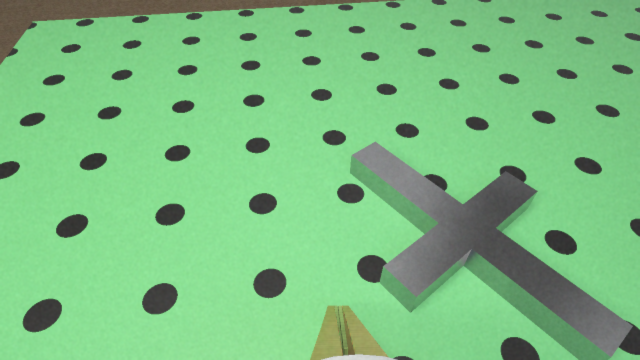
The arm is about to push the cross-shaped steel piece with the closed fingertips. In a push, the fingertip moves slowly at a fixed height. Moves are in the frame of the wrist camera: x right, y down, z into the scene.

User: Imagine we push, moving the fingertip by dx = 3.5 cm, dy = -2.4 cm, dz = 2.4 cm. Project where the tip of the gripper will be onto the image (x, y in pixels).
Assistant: (407, 252)

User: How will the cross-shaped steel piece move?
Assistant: It slides, and turns clockwise by about 10° (seen from above).
